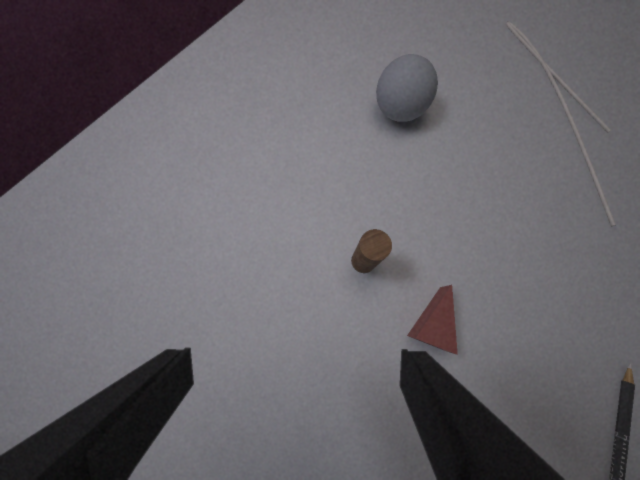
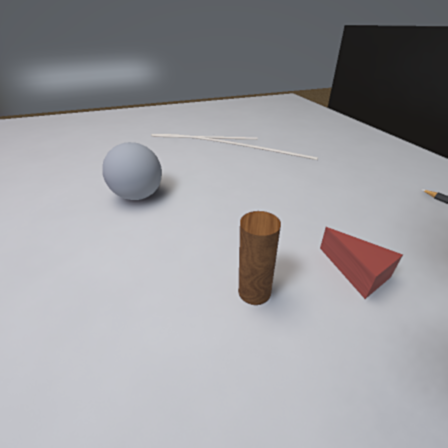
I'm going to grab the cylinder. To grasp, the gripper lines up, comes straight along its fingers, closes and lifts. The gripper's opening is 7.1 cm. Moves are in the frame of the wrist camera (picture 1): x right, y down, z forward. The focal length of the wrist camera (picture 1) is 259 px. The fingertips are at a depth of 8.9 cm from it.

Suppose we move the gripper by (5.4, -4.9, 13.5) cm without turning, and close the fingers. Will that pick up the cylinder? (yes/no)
yes

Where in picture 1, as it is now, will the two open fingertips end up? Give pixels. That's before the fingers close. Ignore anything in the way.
(332, 232) and (414, 232)

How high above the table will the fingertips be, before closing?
6.0 cm
